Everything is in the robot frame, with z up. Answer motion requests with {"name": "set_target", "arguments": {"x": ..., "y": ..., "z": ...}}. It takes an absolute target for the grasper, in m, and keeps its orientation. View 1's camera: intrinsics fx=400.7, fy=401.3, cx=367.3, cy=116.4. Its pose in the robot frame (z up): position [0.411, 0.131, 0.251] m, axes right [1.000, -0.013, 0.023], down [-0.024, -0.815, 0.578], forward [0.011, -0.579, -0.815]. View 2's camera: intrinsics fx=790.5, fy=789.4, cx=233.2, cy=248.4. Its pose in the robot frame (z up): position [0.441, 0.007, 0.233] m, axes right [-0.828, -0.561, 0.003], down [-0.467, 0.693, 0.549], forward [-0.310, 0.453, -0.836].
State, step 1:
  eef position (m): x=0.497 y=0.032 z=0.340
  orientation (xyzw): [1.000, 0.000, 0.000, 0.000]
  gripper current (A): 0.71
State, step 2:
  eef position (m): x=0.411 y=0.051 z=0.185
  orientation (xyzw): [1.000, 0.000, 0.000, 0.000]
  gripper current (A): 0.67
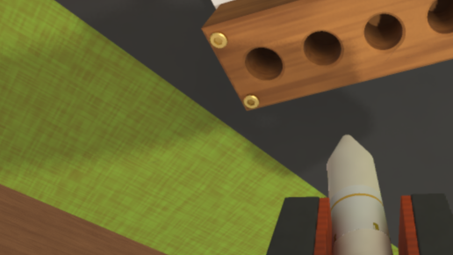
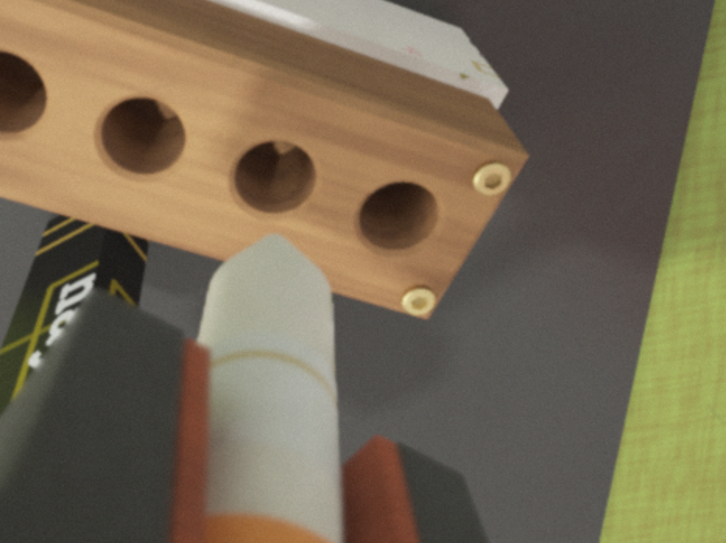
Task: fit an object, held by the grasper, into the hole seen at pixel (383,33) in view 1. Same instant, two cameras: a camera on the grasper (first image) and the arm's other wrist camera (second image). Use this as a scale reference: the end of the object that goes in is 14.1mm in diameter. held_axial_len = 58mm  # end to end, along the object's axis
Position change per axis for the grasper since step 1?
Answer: x=-0.086 y=0.019 z=-0.155

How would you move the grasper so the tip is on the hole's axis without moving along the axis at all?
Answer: {"name": "set_target", "arguments": {"x": 0.425, "y": 0.068, "z": 0.185}}
